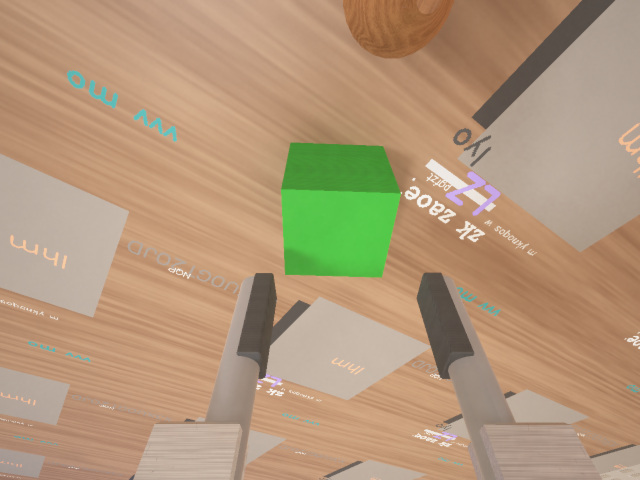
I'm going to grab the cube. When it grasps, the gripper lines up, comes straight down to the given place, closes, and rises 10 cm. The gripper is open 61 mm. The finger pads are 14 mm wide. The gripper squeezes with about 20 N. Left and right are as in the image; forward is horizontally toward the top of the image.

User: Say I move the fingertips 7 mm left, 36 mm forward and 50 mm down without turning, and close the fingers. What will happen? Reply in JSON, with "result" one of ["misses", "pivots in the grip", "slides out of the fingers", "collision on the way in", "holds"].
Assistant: {"result": "holds"}

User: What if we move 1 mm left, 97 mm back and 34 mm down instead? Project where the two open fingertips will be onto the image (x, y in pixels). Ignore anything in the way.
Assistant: (292, 345) and (379, 345)

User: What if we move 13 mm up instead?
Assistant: (271, 310) and (427, 310)

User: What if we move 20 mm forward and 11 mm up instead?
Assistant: (268, 269) and (438, 269)

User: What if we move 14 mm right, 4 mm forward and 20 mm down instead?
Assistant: (309, 248) and (441, 247)
